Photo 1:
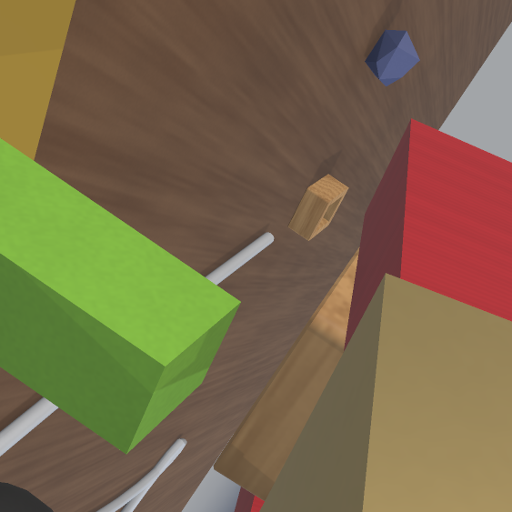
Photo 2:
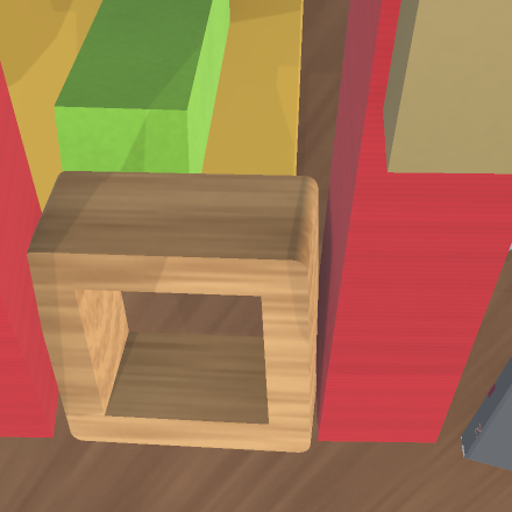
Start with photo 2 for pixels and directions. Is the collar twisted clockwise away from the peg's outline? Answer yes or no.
No

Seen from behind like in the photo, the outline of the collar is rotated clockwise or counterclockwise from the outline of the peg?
counterclockwise

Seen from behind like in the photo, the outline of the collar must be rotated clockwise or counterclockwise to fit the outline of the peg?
clockwise

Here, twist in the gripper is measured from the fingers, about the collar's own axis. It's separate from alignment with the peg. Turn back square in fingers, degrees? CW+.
+3.6°

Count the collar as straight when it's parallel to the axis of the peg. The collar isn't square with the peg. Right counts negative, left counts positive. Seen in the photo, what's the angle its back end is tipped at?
1.9°

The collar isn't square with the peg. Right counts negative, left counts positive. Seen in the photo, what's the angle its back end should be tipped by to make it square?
-1.9°

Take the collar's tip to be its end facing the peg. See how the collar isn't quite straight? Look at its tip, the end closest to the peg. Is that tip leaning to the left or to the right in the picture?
Right

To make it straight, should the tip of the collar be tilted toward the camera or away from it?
The tip should be tilted 6.6° away from the camera.

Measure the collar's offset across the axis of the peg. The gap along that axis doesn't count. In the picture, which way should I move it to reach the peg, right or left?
left

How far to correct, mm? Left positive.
9.4 mm

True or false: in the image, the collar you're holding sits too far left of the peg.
False

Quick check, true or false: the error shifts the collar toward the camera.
False

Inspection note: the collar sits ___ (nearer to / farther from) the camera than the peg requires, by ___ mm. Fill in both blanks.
Farther from, 5.6 mm

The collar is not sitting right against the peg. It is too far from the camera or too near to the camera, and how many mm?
Too far from the camera, by 5.6 mm.
